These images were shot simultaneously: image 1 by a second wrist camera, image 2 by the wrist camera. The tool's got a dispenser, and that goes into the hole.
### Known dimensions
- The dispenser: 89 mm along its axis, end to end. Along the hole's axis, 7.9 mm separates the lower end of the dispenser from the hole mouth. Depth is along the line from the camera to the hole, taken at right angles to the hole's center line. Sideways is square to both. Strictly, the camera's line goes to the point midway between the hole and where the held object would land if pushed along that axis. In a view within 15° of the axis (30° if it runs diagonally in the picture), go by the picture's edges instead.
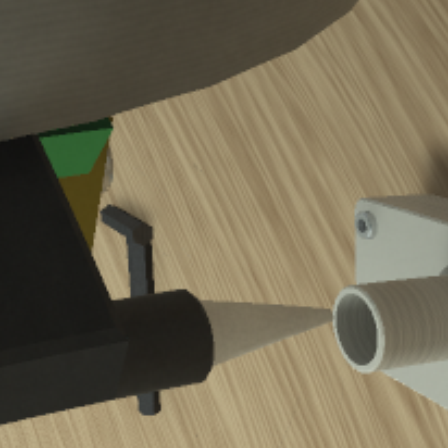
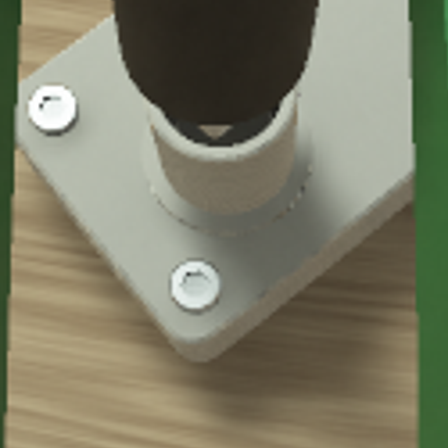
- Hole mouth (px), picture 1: (356, 329)
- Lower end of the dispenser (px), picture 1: (329, 315)
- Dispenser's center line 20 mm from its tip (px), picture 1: (214, 331)
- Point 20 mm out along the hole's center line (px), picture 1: (251, 346)
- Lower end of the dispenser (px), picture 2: (214, 126)
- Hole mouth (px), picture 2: (220, 85)
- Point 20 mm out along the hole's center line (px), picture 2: (213, 16)
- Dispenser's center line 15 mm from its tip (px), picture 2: (214, 72)
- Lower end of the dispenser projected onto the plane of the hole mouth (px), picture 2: (217, 148)
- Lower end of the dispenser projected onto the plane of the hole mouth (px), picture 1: (370, 309)
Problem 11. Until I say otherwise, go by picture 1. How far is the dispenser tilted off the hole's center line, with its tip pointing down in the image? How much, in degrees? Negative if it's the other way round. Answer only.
1
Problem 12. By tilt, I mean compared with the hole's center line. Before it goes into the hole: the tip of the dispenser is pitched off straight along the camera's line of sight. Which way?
Toward the lens
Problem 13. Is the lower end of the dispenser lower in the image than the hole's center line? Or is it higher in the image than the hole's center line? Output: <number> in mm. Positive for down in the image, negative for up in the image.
-3
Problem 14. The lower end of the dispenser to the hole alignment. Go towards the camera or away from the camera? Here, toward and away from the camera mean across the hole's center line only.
Away
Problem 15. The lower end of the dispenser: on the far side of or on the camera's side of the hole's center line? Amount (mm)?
6 mm to the camera's side
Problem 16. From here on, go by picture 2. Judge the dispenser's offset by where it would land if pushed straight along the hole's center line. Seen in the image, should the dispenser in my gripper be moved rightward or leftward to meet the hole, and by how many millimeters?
Rightward, 1 mm
